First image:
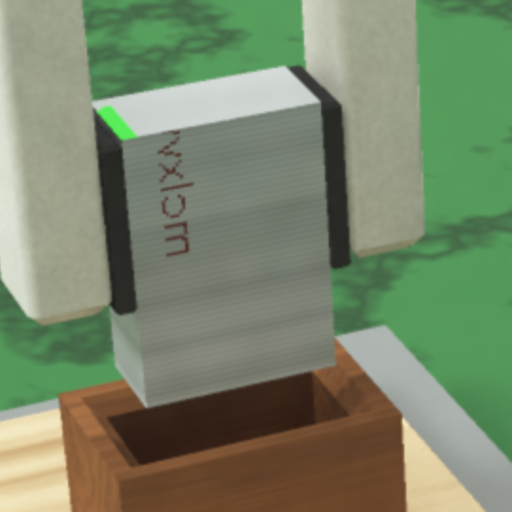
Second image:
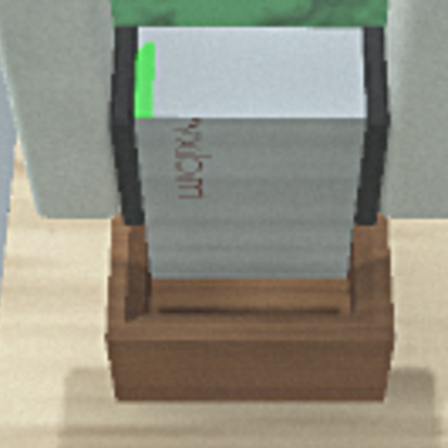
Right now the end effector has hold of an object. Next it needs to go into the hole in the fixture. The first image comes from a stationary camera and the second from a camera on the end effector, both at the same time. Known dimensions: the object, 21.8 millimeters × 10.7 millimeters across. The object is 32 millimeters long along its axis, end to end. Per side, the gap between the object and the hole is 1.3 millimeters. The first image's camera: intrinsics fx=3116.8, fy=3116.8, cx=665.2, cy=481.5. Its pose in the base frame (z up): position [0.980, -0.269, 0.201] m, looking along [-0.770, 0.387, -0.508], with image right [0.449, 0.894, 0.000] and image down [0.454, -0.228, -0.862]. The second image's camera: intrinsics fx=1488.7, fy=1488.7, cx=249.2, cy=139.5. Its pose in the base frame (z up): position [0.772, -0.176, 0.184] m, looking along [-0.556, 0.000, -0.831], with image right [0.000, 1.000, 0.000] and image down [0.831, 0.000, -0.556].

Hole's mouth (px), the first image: (229,403)
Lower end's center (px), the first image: (225,365)
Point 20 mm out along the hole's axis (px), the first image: (215,241)
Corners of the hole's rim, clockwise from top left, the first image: (104,401), (310,354), (354,405), (142,455)
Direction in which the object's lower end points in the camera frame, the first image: [0.00, 0.86, 0.51]
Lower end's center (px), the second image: (249,236)
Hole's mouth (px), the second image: (250,255)
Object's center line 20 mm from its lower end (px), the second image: (249,138)
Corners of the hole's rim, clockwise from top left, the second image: (146,206), (353,206), (357,307), (142,307)
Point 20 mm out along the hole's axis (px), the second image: (250,162)
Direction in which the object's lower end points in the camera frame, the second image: [0.00, 0.56, 0.83]
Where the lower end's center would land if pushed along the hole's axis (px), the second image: (249,257)
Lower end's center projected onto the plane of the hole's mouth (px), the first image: (228,404)
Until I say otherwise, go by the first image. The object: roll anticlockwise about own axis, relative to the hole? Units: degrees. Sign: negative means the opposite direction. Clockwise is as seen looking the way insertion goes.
0
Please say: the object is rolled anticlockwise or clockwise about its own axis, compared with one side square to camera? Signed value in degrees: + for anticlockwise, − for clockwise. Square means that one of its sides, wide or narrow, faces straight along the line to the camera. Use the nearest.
18
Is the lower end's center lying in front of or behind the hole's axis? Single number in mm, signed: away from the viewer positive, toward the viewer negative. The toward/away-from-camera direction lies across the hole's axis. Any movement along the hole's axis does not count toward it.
0
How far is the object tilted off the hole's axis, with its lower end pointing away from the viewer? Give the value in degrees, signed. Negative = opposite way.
0
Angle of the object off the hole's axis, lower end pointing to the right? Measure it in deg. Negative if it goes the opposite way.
0
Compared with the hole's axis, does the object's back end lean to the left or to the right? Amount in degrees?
0°
